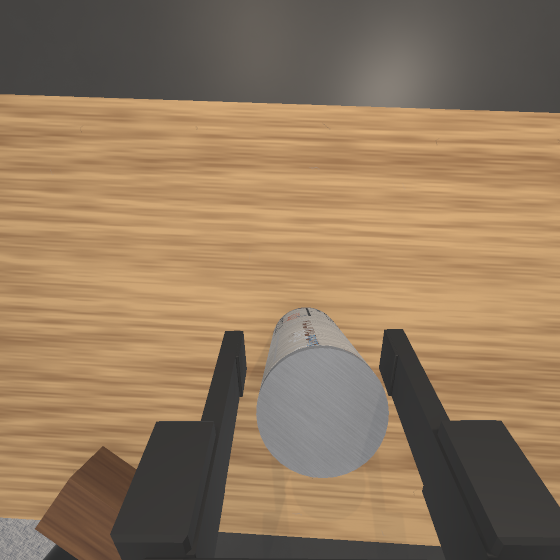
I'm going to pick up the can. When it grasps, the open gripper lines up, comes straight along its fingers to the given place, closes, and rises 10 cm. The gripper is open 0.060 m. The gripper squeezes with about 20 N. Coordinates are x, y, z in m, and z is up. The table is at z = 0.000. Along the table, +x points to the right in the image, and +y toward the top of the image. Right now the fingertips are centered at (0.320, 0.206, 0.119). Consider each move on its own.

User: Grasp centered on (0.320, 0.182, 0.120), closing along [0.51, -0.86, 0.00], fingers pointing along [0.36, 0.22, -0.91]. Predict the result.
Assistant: It's held firmly, and lifts cleanly.

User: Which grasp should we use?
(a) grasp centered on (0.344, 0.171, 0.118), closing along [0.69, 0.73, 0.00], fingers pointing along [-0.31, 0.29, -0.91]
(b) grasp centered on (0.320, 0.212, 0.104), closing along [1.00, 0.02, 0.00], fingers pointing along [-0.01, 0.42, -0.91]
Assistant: (b)

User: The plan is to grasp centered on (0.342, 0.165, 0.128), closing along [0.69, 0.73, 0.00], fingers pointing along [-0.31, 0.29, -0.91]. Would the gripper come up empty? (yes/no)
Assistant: yes
